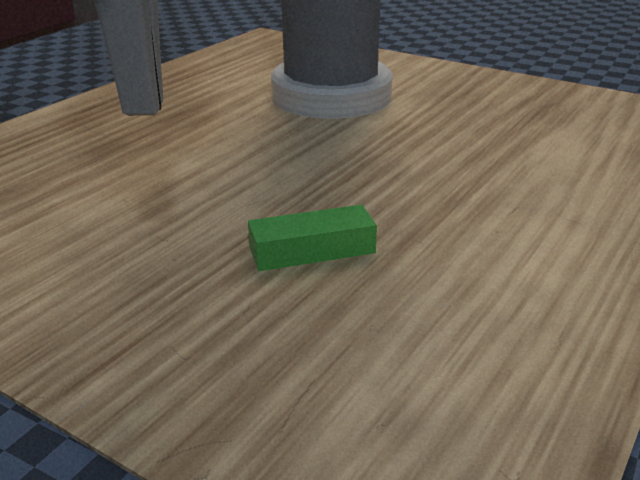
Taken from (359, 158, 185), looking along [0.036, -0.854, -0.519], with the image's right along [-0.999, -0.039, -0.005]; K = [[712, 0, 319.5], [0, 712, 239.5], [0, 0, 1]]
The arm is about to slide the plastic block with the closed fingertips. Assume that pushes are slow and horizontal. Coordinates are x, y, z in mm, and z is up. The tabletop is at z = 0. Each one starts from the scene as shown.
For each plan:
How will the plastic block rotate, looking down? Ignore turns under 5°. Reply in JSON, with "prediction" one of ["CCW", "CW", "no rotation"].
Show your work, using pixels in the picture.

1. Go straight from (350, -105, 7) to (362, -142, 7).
Center of mass: (312, 236)
Path: (366, 277) to (338, 234)
Looking along the push, its line passes 14 mm right of the center of mass.
Pushing on the right turns it counterclockwise.
Answer: {"prediction": "CCW"}

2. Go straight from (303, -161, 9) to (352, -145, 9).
Center of mass: (312, 236)
Path: (455, 213) to (359, 227)
The line of the push goes through the center of mass.
That leaves almost no lever to turn it.
Answer: {"prediction": "no rotation"}
